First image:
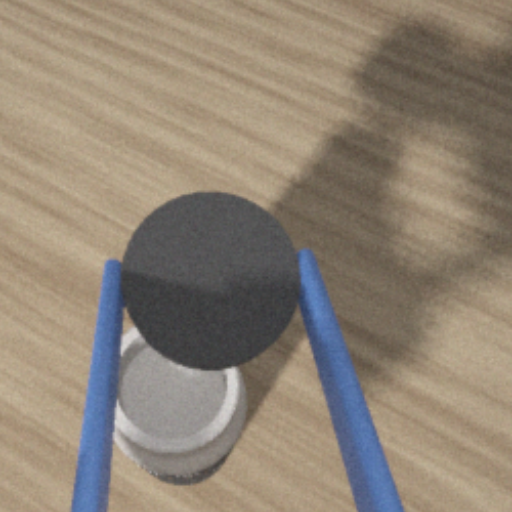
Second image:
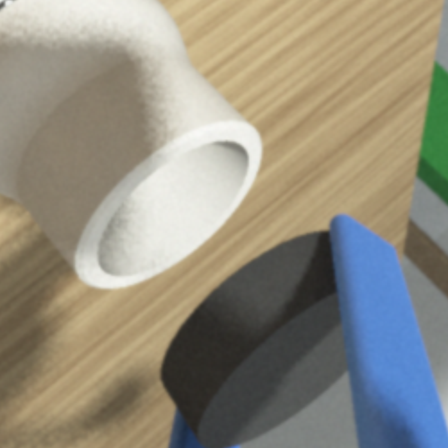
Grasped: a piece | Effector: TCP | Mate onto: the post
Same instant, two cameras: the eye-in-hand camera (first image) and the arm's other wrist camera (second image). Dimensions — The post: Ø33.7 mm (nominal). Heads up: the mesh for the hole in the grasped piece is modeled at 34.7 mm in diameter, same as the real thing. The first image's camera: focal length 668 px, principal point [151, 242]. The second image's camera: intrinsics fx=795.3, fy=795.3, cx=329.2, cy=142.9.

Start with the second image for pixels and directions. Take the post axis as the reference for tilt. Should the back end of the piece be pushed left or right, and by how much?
Right, 4°

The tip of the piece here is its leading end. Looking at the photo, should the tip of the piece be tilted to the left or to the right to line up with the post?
To the left.

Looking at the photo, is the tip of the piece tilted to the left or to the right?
To the right.

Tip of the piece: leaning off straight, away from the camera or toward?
Away

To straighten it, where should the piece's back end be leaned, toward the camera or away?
It should be leaned away from the camera.

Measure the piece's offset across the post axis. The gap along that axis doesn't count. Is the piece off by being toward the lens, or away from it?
Away from the lens, 21.6 mm.
